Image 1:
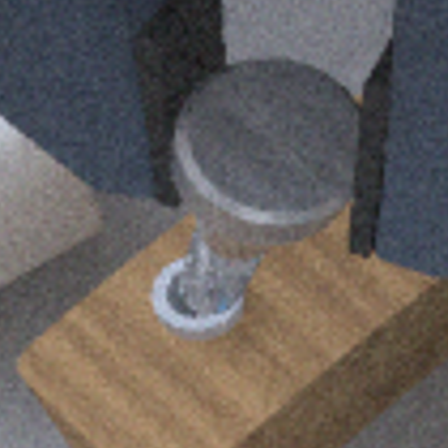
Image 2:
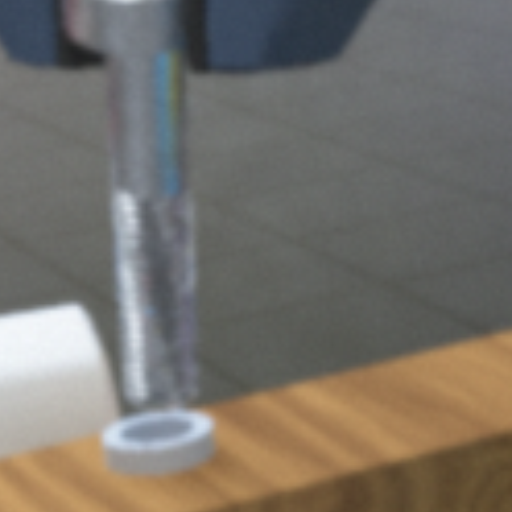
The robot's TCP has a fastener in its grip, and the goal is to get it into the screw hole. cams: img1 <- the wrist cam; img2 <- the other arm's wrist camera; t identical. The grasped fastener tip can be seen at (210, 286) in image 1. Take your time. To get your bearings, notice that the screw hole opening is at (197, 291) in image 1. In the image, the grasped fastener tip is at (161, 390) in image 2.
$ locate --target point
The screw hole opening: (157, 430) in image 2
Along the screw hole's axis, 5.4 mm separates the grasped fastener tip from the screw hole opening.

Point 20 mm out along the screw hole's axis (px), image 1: (176, 207)
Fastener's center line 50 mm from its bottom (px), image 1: (274, 141)
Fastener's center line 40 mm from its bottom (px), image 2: (145, 59)
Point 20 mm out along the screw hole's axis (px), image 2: (132, 251)
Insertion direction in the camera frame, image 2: [0.13, 0.96, 0.27]
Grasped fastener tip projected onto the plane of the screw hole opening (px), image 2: (168, 438)
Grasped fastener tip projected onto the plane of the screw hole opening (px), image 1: (214, 306)
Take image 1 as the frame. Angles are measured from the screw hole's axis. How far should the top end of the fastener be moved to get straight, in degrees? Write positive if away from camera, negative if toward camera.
+19°
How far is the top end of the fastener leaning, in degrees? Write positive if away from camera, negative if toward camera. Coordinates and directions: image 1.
-19°
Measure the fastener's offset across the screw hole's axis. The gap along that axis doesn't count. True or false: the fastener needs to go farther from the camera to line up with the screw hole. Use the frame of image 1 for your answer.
True
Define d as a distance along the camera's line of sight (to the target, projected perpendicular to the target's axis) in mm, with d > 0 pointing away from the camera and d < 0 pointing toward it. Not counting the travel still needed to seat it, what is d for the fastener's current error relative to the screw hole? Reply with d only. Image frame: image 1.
-3
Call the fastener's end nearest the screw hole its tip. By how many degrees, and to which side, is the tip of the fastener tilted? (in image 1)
8° to the left
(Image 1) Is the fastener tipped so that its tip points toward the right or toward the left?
Its tip points toward the left.
